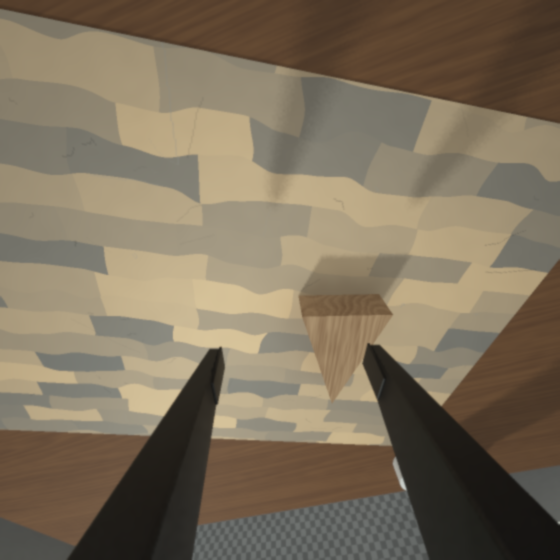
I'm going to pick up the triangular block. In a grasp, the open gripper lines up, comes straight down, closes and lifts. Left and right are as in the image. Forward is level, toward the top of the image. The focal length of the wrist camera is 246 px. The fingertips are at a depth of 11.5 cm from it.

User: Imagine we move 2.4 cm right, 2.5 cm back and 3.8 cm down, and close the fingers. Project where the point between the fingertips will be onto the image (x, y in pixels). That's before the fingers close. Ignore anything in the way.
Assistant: (325, 336)

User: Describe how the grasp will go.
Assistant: It's held firmly, and lifts cleanly.
